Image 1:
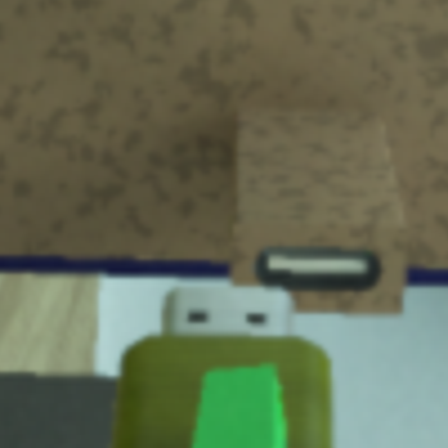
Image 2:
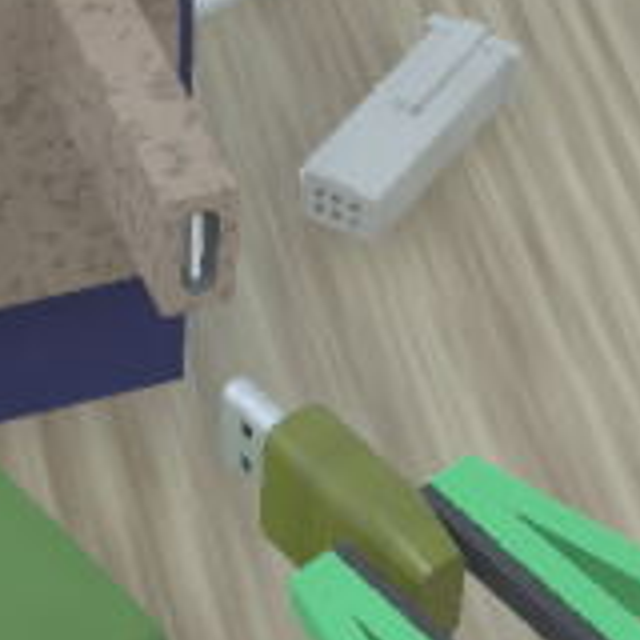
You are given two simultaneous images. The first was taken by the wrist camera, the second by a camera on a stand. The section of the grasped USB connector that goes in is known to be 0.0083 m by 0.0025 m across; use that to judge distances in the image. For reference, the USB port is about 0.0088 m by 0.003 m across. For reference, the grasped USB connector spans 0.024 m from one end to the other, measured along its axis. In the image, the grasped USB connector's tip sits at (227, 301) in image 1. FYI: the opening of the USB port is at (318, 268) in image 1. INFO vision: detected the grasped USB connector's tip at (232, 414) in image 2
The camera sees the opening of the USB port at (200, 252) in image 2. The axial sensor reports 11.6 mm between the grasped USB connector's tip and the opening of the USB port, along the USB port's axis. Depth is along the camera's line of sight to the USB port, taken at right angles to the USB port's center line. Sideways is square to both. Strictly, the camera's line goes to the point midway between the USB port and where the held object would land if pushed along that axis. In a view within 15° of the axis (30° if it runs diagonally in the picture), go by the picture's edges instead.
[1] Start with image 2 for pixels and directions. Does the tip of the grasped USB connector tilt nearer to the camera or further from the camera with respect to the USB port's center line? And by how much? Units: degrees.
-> nearer, 7 degrees
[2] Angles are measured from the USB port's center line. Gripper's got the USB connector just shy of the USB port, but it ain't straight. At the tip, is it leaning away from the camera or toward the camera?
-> Toward
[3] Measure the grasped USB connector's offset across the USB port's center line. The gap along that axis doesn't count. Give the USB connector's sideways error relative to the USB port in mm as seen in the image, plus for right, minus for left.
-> -3.6 mm
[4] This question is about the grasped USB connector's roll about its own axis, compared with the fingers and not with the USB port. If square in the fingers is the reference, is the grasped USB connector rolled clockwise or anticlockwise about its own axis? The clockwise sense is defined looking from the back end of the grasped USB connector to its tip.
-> clockwise
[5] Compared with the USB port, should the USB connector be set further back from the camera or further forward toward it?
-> Further forward
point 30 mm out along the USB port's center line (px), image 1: (332, 440)
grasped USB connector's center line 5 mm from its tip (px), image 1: (226, 352)
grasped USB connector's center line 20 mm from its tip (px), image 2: (403, 572)
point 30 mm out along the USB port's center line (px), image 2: (344, 524)
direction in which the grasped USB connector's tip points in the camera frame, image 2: [-0.60, -0.60, 0.53]
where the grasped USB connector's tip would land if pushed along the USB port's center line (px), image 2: (180, 314)
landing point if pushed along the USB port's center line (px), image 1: (229, 244)
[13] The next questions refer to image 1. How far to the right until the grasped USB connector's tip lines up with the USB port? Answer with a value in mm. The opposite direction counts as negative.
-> 6.0
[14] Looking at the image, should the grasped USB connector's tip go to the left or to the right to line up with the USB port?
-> right
